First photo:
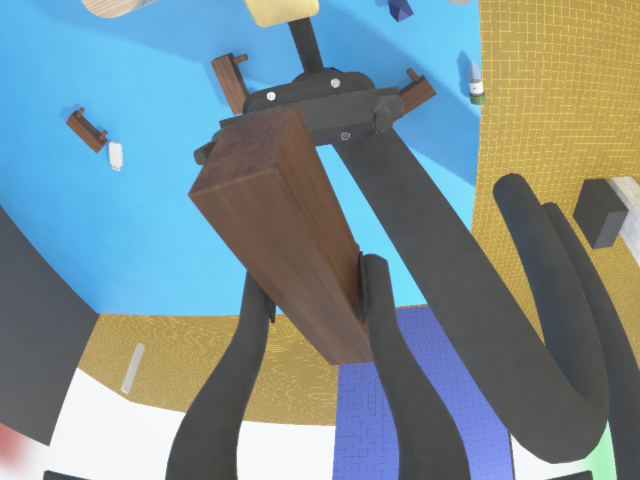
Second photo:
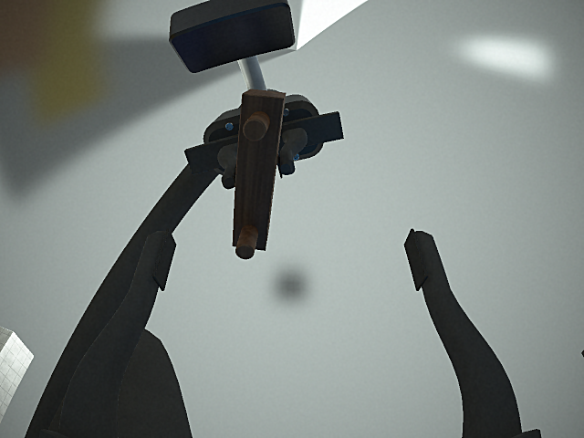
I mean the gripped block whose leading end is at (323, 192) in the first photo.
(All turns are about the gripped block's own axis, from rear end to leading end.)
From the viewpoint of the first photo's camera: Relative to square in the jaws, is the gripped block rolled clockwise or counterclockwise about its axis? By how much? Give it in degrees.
20° counterclockwise

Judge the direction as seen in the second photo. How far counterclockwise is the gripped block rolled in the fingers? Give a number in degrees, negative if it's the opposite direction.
-20
